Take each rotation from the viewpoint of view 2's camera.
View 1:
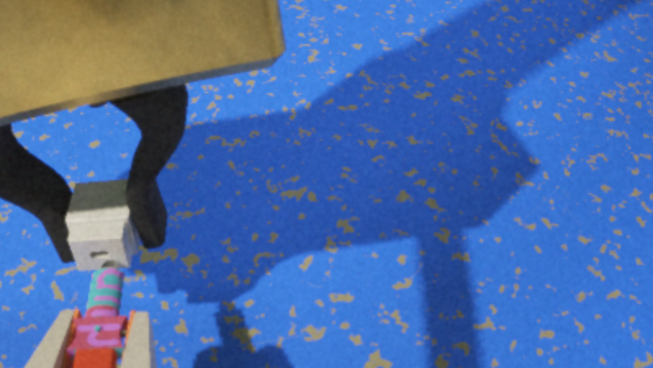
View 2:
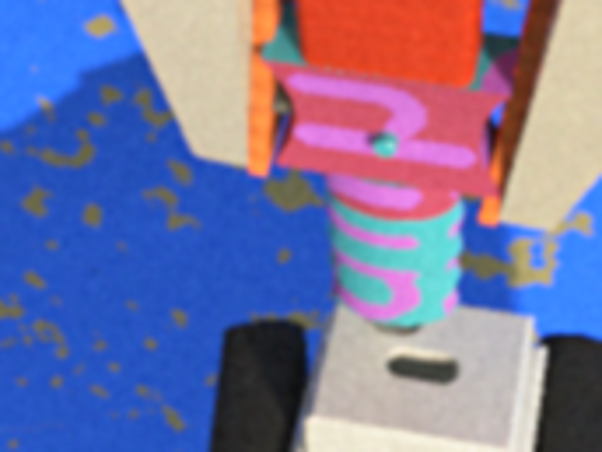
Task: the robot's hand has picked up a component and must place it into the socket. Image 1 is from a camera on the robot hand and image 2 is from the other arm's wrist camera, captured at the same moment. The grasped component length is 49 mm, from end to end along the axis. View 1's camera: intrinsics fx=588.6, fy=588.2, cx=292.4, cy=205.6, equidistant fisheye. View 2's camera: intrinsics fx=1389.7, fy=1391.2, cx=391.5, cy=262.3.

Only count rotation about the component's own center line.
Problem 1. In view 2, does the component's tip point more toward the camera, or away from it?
Away
